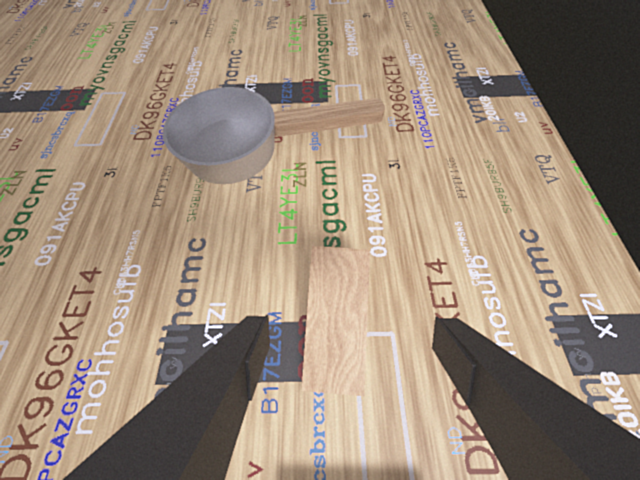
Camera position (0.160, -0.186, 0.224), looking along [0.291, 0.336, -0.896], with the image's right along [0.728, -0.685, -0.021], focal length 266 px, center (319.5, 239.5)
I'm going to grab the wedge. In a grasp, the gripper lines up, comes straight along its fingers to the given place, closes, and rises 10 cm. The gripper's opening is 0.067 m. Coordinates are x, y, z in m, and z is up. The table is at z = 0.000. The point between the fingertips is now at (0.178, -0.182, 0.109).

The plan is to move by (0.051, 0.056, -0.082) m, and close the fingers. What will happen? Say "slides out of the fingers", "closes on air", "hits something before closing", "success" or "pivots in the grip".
success
